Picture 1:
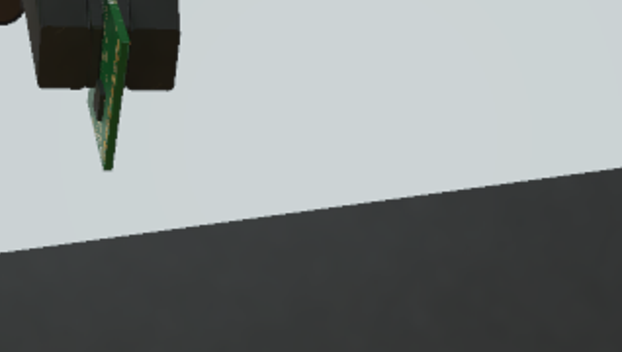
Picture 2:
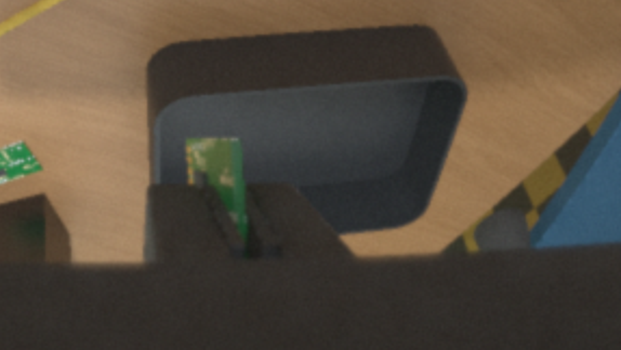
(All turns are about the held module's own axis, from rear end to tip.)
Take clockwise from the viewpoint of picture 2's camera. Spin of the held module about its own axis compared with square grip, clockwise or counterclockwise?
Counterclockwise
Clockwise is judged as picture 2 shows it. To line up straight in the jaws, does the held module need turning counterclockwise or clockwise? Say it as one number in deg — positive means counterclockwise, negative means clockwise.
-4
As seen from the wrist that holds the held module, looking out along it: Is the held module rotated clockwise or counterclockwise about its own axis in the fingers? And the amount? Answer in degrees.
4 degrees counterclockwise
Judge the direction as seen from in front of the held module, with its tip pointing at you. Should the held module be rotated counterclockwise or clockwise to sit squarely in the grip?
Counterclockwise
